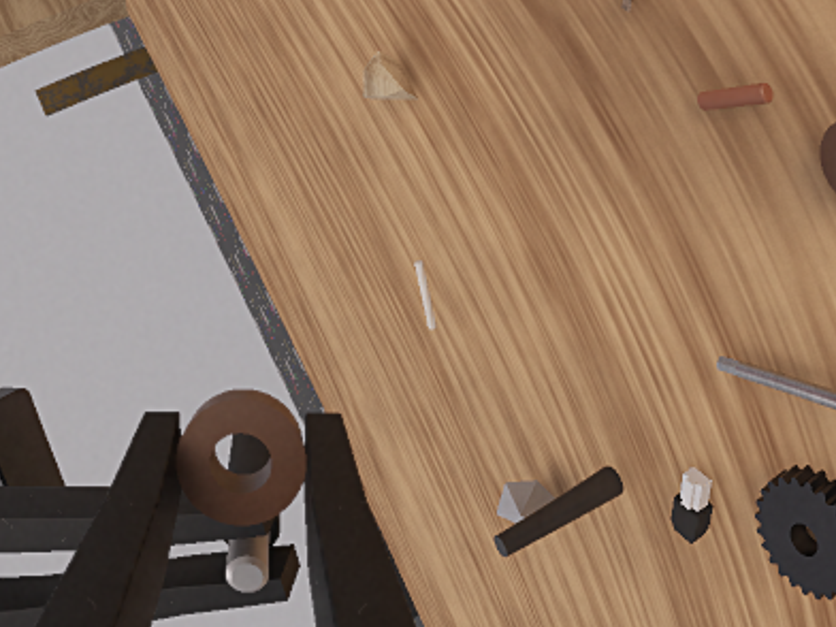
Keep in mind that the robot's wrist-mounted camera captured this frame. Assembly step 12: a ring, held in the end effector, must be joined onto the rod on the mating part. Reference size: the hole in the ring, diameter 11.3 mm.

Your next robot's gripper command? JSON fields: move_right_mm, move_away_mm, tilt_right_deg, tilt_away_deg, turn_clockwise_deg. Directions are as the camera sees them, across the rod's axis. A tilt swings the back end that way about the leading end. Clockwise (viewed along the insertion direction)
{"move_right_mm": 2.7, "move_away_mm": 33.3, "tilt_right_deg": 1, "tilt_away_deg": 10, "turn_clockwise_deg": 0}
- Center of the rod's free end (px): [247, 577]
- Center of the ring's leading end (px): [243, 447]
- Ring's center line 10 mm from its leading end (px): [241, 459]
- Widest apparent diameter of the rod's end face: 32 px
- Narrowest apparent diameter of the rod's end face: 26 px
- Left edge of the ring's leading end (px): [184, 442]
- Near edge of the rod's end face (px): [248, 564]
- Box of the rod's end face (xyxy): [231, 564, 262, 590]
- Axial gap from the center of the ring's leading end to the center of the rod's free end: 0.5 cm
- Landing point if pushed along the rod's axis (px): [244, 438]
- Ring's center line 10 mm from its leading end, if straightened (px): [241, 468]
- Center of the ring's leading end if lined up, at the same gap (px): [246, 589]
